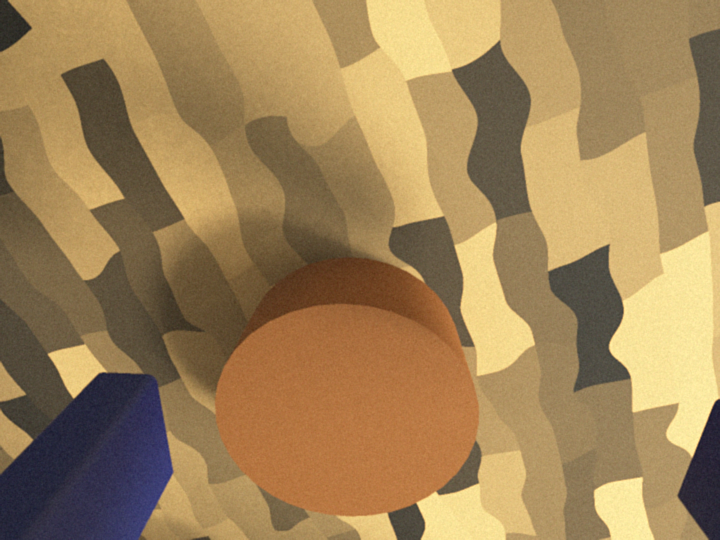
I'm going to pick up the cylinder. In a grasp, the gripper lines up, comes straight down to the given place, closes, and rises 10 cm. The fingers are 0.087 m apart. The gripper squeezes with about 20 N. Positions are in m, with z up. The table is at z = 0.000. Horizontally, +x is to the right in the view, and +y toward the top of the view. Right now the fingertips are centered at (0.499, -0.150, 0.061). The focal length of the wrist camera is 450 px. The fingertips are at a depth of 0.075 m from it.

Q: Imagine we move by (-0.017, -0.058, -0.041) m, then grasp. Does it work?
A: No
